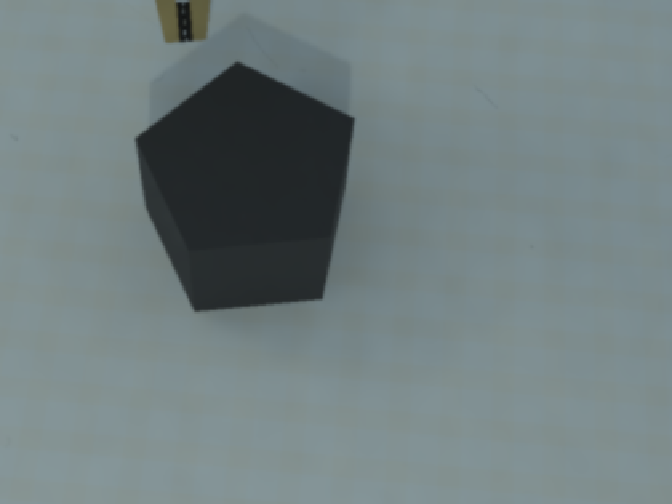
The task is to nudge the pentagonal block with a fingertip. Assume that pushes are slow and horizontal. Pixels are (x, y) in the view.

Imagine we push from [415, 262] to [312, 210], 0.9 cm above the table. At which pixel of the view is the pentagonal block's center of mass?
[249, 194]

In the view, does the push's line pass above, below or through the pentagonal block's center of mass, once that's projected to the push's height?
Above it

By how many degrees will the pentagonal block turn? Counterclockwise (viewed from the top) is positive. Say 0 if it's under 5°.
14
